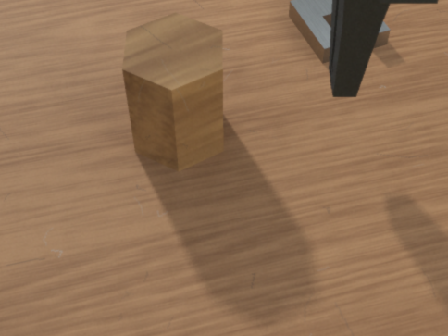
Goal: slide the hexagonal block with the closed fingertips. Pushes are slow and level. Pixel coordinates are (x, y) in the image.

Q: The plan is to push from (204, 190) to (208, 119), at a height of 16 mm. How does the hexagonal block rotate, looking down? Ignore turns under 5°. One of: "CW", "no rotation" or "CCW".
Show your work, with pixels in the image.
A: In the image, it goes mostly up.
The center of mass is at (177, 93). Projected to the push's height, it's at (177, 104).
The push's line passes right of the center of mass.
Pushing up, right of the center of mass, turns it counterclockwise.
Answer: CCW
